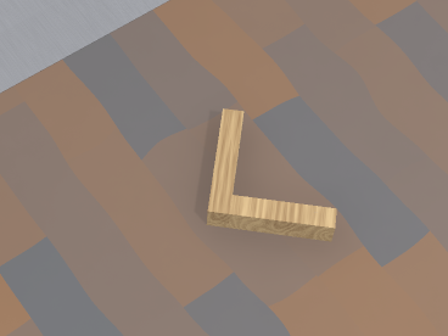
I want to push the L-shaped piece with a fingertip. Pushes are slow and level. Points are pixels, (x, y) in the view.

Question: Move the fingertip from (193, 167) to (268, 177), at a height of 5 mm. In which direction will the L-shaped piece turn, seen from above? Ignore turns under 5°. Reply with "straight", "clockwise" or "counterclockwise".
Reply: clockwise
